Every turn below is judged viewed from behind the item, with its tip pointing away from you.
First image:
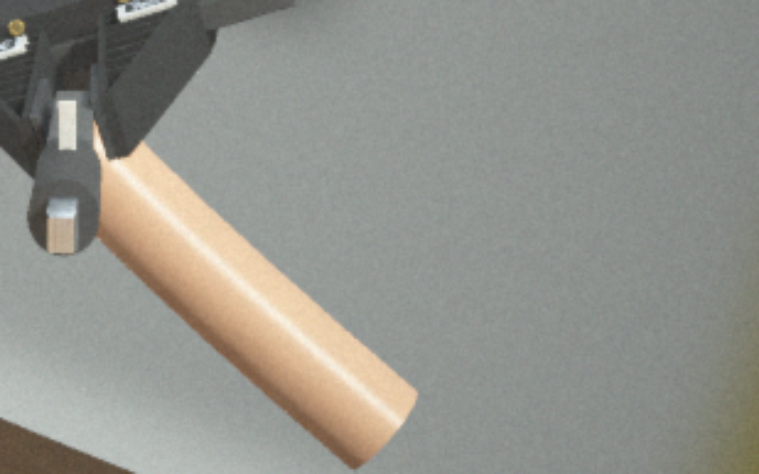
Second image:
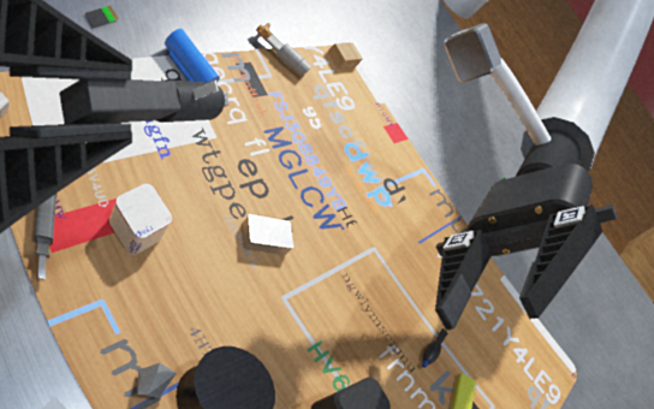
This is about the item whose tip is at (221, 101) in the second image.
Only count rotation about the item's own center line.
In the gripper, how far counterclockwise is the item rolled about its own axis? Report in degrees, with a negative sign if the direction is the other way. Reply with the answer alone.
17

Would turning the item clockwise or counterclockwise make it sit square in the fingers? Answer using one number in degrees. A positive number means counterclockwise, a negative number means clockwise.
-17
